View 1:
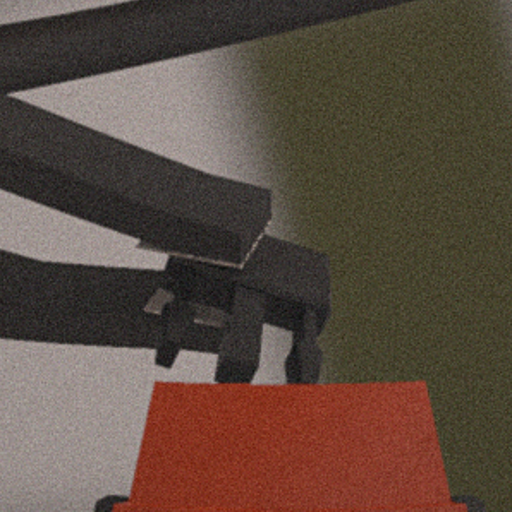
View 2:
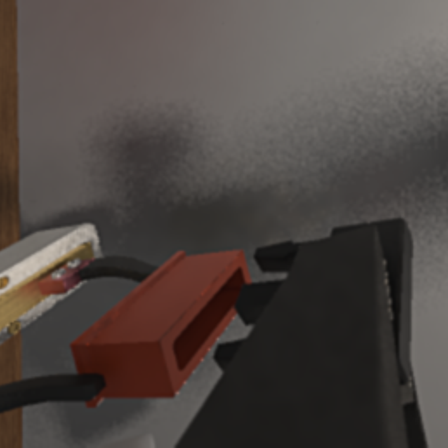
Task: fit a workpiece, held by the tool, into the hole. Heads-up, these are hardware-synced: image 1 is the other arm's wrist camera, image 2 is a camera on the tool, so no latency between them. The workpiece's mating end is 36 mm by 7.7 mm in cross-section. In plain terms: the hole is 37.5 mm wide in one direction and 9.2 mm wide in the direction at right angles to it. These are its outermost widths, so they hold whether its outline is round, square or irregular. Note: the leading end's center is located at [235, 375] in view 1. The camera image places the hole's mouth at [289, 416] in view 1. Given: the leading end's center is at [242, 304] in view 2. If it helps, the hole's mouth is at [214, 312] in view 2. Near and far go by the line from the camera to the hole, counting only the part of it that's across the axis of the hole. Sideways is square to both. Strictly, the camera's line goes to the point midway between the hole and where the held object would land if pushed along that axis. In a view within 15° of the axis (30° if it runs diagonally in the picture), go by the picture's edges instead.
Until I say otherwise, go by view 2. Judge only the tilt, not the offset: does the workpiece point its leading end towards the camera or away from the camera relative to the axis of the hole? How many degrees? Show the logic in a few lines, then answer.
If it were straight, the workpiece would be seen about 55° from end-on
It's seen about 57° from end-on
Its tail end leans 57 - 55 = 2° away from the camera, so its leading end points towards the camera
So: 2 degrees towards
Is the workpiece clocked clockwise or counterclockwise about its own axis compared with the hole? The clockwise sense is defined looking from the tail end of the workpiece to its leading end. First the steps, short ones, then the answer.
Across its leading end, its midline runs from [218, 366] to [261, 255]
Matched to the hole, that would run from [210, 348] to [267, 270]
So it's rolled about 21° counterclockwise
So: Counterclockwise
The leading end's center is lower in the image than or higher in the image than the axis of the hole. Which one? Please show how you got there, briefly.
Leading end at [242, 304], hole at [214, 312]
Gap along the axis ≈ 20.6 mm
Pushed straight in, it lands at [185, 308]
Its miss has a component of 5.7 px up in the image
Scale that way ≈ 3.8 px/mm
Offset = 5.7 / 3.8 = 1.5 mm
So: Higher
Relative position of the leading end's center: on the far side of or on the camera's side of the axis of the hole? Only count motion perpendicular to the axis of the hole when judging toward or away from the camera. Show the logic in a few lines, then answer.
View 2: leading end at [242, 304], hole at [214, 312]
View 1: leading end at [235, 375], hole at [289, 416]
Let g be the gap along the axis, d the offset away from view 2's camera, and s the offset downward in view 2
s ≈ -1.5 mm
In view 2 it looks 7.8 mm out along the axis: 0.79 g + 0.61 d = 7.8
In view 1 it looks -10.8 mm across the axis (right is positive): 0.83 d - 0.56 s = -10.8
Solving: g = 20.7 mm, d = -14.0 mm
So: Camera's side
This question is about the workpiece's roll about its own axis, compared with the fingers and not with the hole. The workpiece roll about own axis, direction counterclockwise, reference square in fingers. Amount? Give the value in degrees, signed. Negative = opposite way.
21
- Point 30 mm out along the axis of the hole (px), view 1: [289, 313]
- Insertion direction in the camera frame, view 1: [0.00, 0.34, -0.94]
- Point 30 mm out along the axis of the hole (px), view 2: [294, 306]
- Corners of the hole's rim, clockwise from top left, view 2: [240, 264], [247, 288], [179, 374], [171, 343]
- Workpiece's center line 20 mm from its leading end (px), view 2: [304, 298]
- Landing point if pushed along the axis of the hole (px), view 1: [229, 450]
